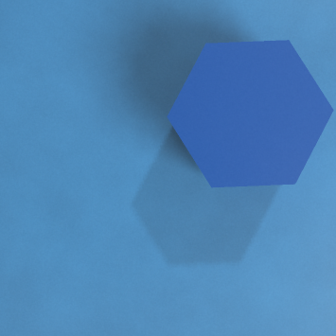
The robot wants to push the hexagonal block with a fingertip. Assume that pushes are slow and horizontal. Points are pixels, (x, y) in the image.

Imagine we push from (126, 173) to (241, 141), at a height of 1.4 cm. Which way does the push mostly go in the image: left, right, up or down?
right

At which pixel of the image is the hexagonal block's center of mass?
(247, 117)

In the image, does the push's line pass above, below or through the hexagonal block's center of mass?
Below it

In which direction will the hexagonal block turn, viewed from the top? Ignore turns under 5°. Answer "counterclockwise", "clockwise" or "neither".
counterclockwise
